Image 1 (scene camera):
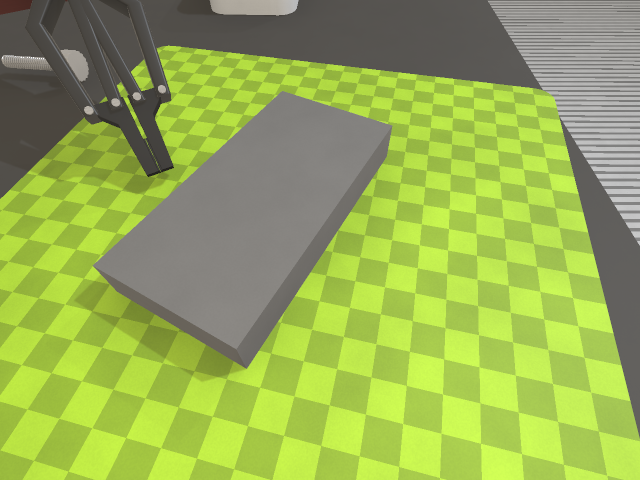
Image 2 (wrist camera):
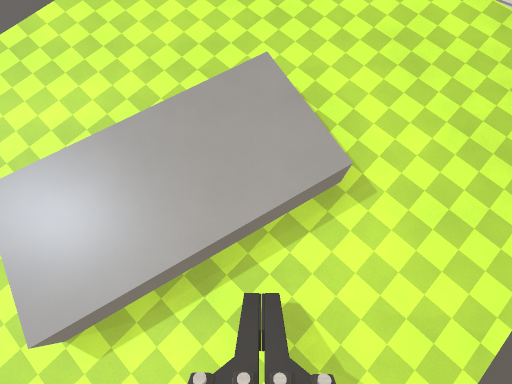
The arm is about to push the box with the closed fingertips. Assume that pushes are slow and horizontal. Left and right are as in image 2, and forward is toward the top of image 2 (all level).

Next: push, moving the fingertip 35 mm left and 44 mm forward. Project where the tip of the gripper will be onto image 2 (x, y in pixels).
[196, 215]

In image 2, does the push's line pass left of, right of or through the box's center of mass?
Through it

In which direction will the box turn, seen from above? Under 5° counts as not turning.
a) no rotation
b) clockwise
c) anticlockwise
a
